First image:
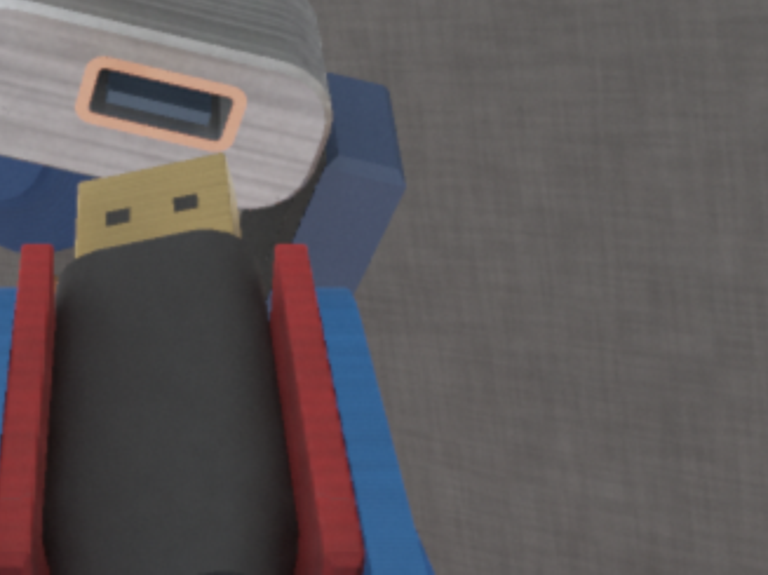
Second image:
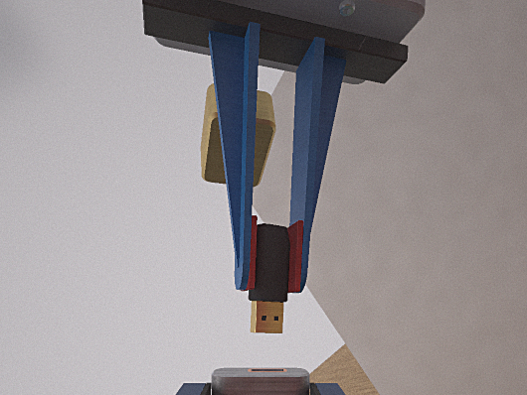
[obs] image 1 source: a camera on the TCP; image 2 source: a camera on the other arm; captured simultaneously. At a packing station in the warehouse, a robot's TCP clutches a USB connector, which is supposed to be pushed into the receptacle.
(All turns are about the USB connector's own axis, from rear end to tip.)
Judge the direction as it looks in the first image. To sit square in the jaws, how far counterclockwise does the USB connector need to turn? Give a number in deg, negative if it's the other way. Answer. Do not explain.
-14.7
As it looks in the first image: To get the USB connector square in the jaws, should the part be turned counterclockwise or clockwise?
clockwise
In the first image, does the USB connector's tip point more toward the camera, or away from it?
away
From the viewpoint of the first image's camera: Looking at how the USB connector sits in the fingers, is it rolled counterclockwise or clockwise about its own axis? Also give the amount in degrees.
14.7 degrees counterclockwise
